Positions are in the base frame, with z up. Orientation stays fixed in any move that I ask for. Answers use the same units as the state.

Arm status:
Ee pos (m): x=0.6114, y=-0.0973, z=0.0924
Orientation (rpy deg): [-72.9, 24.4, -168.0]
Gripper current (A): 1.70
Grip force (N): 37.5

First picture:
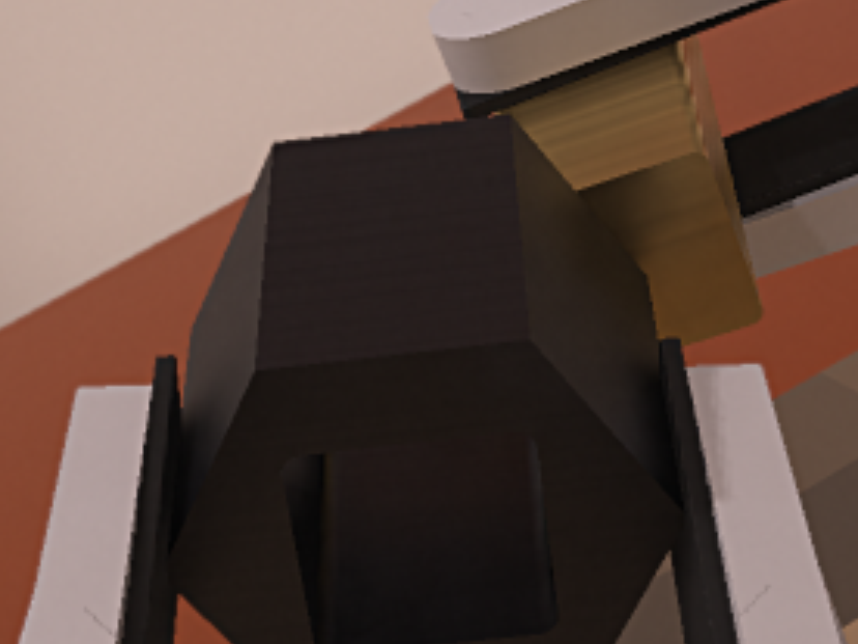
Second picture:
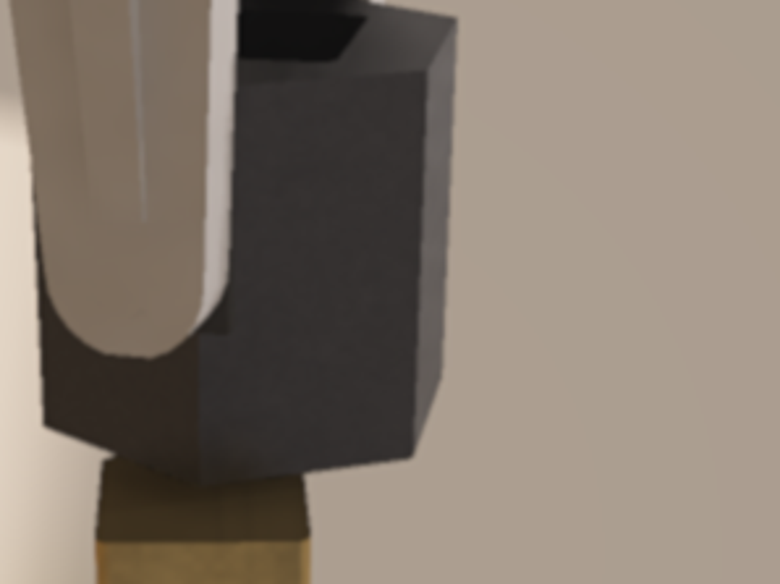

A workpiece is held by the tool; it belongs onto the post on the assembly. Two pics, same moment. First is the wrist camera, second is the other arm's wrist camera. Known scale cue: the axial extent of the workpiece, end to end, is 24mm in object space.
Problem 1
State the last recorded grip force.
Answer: 37.5 N
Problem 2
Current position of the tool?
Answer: x=0.6114, y=-0.0973, z=0.0924
